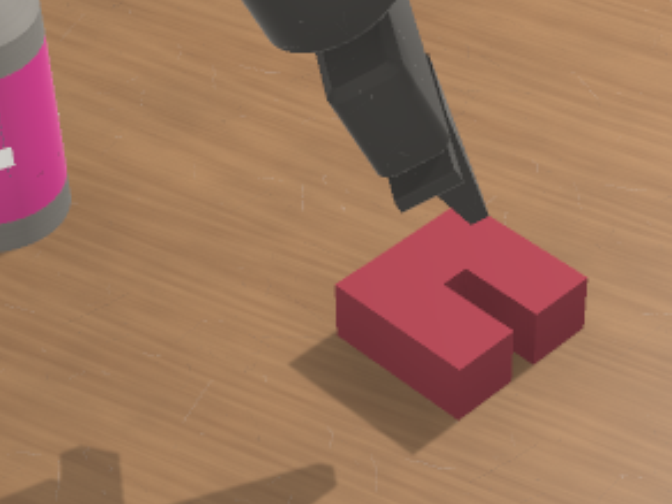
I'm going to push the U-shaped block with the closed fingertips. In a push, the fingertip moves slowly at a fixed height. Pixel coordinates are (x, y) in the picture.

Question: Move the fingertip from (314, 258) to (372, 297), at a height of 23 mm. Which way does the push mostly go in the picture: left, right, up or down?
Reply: right

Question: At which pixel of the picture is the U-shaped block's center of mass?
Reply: (458, 304)

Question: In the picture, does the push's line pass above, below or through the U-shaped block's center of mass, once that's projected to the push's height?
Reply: Below it

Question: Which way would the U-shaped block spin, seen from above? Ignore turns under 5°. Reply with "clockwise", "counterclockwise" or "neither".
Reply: counterclockwise
